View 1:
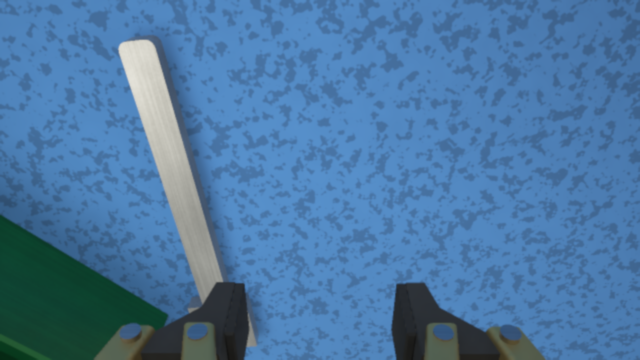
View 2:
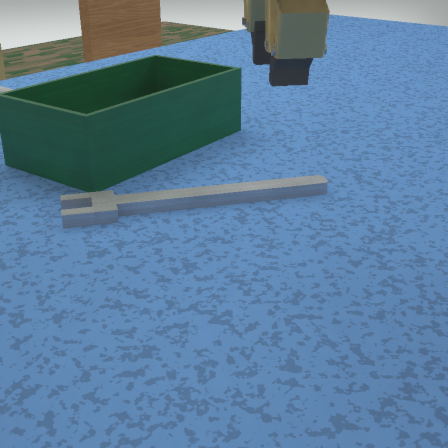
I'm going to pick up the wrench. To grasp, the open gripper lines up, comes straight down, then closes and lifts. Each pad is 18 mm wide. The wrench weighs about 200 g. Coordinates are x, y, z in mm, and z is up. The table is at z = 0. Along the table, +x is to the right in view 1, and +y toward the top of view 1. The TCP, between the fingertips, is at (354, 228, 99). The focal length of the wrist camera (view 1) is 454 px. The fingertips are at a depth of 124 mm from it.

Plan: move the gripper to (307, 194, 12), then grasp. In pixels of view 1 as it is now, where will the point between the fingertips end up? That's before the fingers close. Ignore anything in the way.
(220, 222)

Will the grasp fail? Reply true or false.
true
